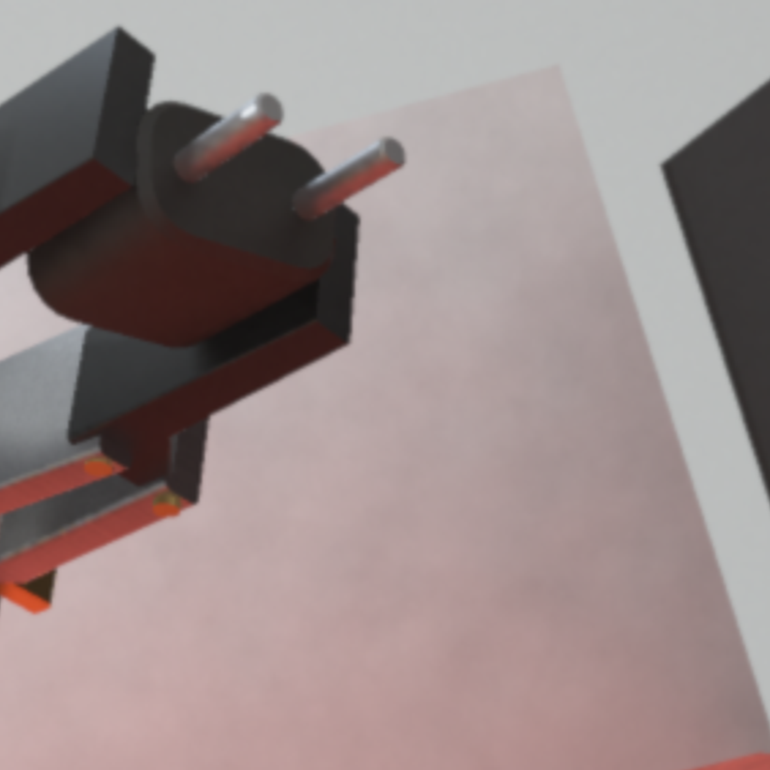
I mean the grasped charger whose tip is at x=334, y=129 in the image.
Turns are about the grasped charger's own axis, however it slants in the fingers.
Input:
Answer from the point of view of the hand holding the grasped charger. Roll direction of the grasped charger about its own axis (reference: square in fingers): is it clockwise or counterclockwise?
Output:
clockwise
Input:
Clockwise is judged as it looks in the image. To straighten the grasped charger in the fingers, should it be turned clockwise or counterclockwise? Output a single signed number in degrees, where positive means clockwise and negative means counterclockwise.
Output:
14
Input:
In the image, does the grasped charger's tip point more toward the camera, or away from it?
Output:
toward
